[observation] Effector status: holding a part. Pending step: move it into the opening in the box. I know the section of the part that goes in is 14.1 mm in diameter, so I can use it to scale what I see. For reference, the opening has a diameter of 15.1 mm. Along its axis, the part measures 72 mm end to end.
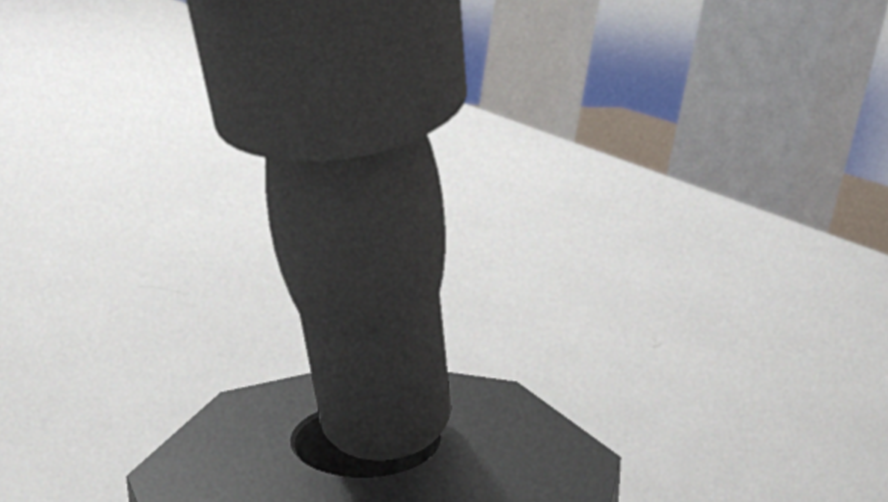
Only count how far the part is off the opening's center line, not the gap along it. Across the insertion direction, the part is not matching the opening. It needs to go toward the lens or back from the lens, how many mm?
Toward the lens, 1.3 mm.
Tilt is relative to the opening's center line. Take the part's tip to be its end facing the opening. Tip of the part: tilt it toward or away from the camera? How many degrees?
Toward, 14°
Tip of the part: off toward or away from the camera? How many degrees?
Away, 14°
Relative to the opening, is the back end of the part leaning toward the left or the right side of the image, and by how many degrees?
Toward the left side, 6 degrees
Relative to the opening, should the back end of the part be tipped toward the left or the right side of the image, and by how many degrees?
Toward the right side, 6 degrees
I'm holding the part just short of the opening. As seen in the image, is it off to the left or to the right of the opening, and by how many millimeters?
To the right, 2.2 mm
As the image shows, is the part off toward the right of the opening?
Yes
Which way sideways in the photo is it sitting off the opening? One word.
right
